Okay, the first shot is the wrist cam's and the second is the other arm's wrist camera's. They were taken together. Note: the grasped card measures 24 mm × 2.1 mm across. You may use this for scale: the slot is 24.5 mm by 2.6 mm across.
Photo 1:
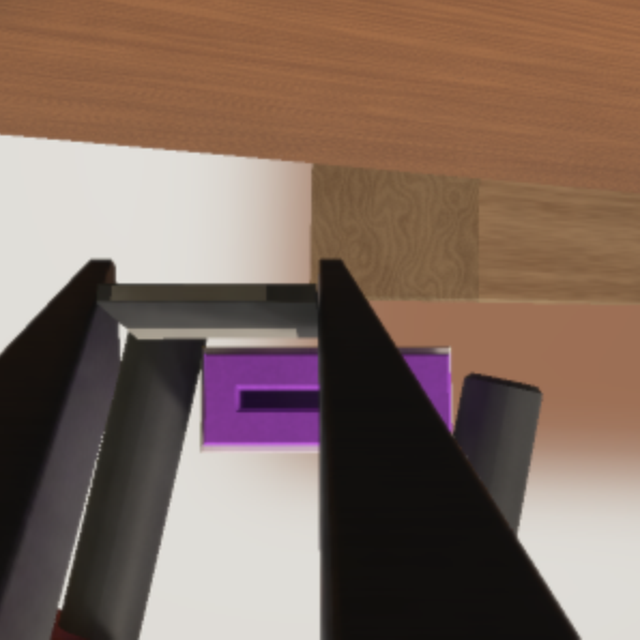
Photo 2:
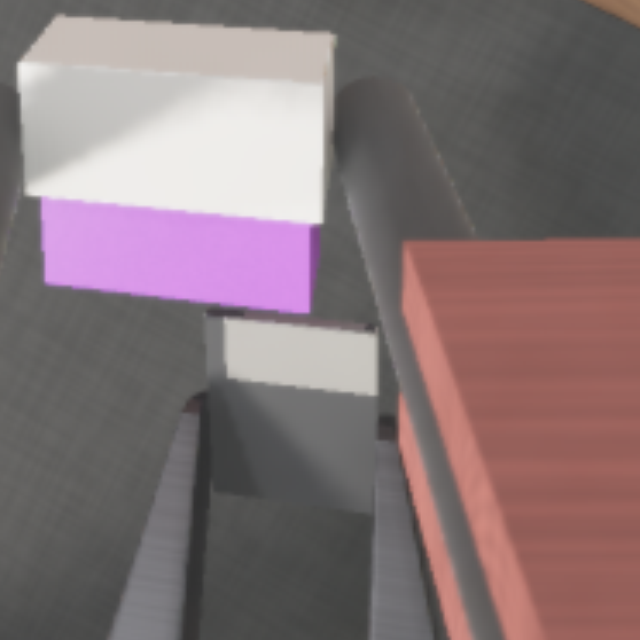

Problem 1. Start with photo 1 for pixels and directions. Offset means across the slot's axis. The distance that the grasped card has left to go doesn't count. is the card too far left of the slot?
yes

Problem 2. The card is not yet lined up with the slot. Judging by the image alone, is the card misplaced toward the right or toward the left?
Toward the left

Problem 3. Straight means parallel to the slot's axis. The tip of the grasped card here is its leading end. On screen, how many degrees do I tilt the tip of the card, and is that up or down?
4.0°, up

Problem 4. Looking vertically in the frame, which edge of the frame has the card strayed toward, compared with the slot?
The top edge

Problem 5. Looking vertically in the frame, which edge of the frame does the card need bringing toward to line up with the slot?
The bottom edge
